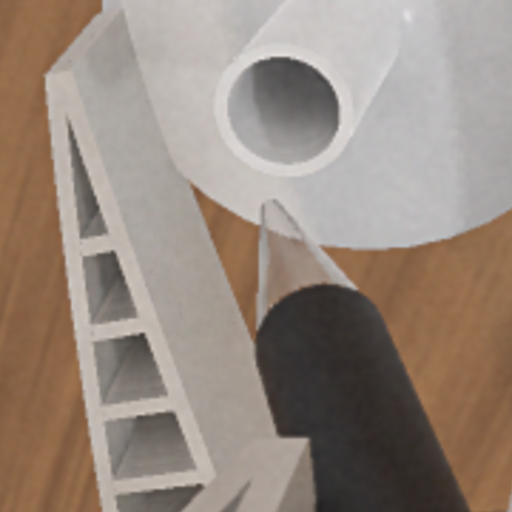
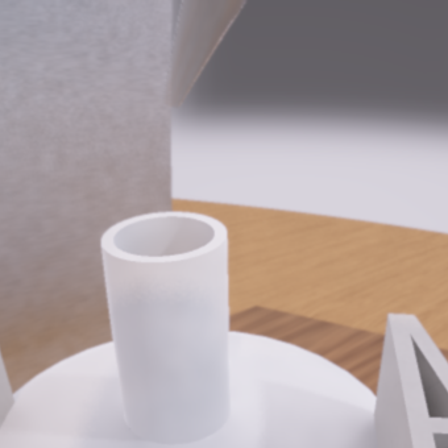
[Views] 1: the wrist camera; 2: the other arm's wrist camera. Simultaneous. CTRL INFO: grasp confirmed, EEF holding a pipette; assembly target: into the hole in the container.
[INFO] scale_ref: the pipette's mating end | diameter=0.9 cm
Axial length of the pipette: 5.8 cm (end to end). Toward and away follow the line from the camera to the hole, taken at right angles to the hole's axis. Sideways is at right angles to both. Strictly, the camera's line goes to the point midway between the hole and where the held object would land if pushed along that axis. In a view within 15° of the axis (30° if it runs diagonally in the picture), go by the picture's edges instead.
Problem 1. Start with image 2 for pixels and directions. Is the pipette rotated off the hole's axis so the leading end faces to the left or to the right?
Left
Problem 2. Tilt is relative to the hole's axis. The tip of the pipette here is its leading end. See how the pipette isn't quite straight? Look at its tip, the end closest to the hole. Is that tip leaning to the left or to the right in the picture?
Left
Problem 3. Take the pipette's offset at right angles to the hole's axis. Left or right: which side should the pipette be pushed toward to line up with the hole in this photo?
left
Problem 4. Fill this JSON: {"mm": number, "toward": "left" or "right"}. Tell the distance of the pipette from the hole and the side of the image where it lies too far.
{"mm": 1.3, "toward": "right"}
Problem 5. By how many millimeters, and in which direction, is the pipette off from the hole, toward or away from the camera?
3.7 mm toward the camera
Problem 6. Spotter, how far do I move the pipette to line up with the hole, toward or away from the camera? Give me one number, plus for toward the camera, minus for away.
-3.7 mm
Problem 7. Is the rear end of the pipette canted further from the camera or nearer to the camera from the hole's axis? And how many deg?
10° nearer
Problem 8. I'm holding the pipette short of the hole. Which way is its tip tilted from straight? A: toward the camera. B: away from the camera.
B
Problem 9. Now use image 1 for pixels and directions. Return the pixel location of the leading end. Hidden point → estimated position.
(270, 207)
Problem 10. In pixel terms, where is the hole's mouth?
(283, 111)
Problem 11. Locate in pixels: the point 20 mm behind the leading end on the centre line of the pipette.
(311, 319)
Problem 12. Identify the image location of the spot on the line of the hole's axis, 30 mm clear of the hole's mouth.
(186, 254)
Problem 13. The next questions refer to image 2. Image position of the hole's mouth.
(163, 235)
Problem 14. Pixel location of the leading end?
(170, 102)
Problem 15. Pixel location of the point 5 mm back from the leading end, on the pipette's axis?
(189, 55)
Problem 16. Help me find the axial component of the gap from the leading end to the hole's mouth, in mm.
15.3
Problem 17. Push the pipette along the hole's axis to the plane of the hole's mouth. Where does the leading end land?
(177, 248)
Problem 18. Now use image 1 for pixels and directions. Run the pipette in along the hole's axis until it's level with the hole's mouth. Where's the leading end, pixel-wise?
(312, 140)
